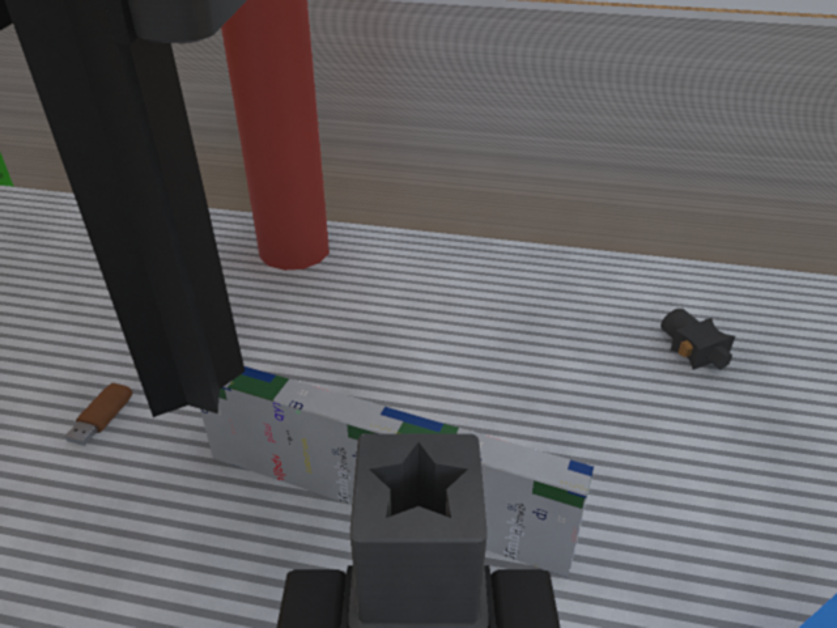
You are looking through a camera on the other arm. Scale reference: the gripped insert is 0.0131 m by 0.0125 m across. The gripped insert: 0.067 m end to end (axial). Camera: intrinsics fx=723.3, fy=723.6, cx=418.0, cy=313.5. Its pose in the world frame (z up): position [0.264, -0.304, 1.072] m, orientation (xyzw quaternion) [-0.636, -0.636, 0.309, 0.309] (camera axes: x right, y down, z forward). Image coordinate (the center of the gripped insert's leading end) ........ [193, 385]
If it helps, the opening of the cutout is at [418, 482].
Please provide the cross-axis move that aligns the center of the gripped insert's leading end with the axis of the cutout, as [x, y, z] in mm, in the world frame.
[2.0, 29.6, 0.0]
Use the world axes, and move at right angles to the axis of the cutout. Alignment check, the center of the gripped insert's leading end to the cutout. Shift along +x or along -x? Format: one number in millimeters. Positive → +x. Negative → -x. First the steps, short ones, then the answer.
Move right ≈ 28.5 mm, along [-0.21, 0.98, 0.00]
Move farther from the camera ≈ -8.3 mm, along [-0.98, -0.21, 0.00]
x: 28.5 × -0.21 + -8.3 × -0.98 = 2.1 mm
Answer: 2.1
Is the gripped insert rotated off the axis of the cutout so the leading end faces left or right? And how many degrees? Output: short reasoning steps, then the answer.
Leading end at [193, 385]
30 mm back along its center line: [133, 180]
If it were straight, that would be at [139, 179]
The difference has a component of 5.3 px left
At about 9.88 px/mm, that's 5.3 / 9.88 = 0.5 mm
Its rear end leans asin(0.5 / 30) = 1° that way, so its leading end points right
Answer: 1° right
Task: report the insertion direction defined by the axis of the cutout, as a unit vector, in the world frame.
[0.00, 0.00, -1.00]
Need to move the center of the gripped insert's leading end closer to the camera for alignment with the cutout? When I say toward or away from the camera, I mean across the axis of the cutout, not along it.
yes
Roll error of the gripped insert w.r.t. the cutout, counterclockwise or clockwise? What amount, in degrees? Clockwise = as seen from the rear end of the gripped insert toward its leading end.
4° counterclockwise
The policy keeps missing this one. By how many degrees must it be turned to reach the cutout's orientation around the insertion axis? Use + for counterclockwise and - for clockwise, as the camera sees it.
-4°
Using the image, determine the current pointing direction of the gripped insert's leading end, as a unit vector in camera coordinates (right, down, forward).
[0.02, 0.78, 0.62]
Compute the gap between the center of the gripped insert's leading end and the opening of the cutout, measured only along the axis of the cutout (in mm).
17.4
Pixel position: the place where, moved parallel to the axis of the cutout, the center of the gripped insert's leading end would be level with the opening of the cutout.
[216, 471]
